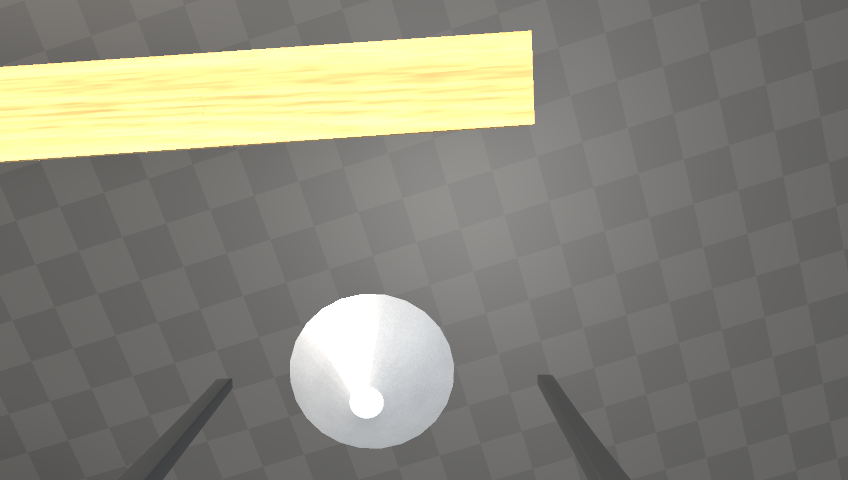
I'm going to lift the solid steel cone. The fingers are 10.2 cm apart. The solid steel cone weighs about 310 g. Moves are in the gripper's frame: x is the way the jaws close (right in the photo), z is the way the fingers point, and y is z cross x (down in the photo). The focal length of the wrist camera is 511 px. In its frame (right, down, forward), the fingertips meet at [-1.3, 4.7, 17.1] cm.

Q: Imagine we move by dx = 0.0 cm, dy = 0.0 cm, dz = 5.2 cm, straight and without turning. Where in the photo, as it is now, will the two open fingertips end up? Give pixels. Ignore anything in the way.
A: [274, 330] and [509, 328]

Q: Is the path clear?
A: No
